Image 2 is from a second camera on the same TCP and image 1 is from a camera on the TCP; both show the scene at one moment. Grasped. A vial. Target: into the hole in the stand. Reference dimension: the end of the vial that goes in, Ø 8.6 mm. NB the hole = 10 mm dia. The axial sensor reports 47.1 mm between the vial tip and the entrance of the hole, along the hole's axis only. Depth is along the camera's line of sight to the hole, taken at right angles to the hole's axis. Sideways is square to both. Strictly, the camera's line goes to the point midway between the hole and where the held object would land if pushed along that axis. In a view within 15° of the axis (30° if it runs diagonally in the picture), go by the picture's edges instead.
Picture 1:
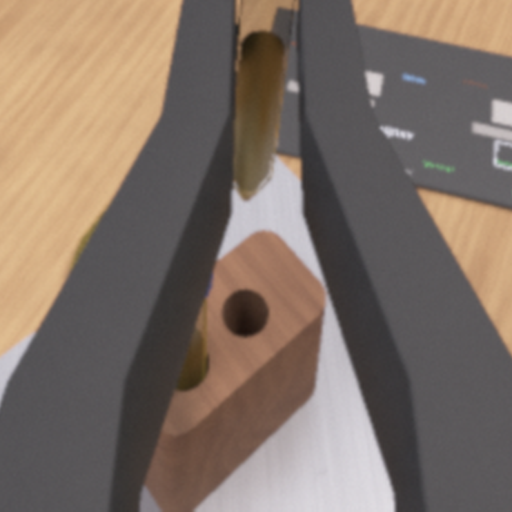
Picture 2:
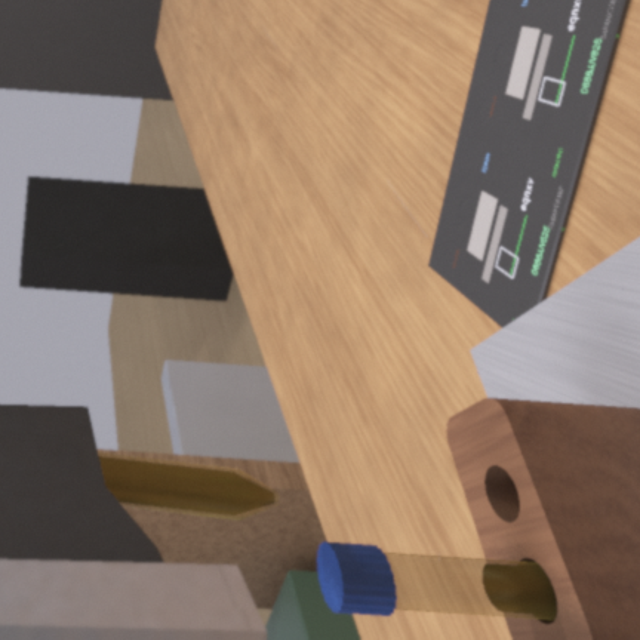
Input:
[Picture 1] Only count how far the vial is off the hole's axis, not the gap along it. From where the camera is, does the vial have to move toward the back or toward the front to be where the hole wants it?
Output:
back

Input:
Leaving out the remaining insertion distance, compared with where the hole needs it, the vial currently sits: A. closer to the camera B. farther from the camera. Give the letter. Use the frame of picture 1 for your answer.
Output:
A

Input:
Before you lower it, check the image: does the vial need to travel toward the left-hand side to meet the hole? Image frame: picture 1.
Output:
No

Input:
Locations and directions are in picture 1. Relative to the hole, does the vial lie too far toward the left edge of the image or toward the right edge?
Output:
It lies too far toward the left edge.
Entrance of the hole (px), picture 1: (245,312)
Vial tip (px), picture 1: (246,196)
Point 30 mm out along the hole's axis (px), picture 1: (249,226)
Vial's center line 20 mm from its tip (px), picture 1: (254,122)
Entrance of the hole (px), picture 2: (501,493)
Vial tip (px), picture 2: (277,498)
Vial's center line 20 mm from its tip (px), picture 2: (174,486)
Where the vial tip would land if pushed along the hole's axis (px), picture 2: (520,514)
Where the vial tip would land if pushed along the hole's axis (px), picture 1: (239,339)

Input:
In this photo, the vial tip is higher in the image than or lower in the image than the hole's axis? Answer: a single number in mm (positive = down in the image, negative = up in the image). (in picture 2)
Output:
3.5
